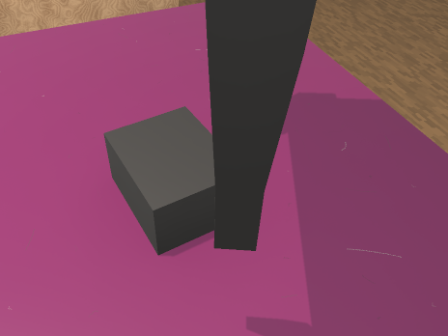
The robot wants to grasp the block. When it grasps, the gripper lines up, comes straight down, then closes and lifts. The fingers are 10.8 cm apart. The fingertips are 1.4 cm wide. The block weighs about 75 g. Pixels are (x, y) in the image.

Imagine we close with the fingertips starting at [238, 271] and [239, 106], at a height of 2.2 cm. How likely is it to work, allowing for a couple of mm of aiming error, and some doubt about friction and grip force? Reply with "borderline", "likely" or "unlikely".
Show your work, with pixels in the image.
Way in: clear.
The fingers overlap it by 0.8 cm from their tips.
They only catch its edge, so the first finger pushes it aside.
Answer: unlikely
